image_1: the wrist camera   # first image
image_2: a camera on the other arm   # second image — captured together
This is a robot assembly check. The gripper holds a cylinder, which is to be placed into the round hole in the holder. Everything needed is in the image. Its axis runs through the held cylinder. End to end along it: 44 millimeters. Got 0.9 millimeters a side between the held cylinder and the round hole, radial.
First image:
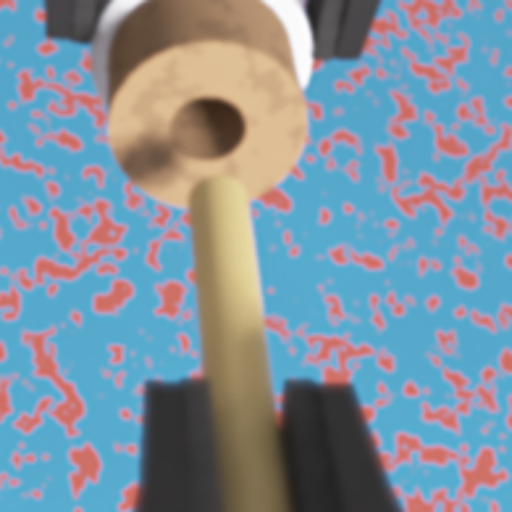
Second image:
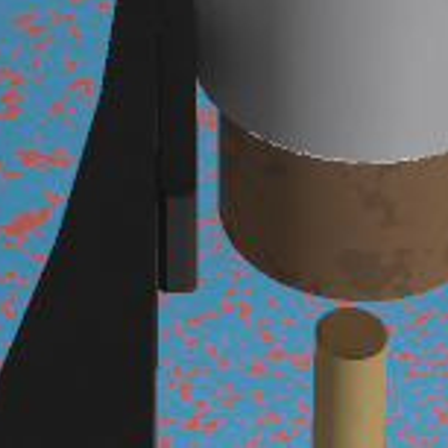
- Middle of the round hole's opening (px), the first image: [207, 129]
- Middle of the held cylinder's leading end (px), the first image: [217, 196]
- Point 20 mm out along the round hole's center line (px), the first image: [224, 280]
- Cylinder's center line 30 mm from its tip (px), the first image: [247, 475]
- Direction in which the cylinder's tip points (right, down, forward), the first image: [0.01, -0.57, 0.82]
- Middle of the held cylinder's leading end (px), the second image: [351, 328]
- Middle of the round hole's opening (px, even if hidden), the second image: [353, 205]
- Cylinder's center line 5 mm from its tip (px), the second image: [349, 388]
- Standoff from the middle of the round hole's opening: 9.7 mm
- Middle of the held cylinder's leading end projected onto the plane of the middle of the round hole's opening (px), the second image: [355, 206]
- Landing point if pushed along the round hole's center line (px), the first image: [209, 128]
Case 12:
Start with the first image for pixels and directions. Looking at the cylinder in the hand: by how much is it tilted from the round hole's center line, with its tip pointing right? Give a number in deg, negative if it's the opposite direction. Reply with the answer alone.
0
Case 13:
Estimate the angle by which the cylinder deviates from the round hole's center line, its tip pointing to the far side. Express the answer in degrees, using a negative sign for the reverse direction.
0
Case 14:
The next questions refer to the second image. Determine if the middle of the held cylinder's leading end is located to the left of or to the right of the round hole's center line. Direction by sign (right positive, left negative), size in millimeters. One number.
0.1
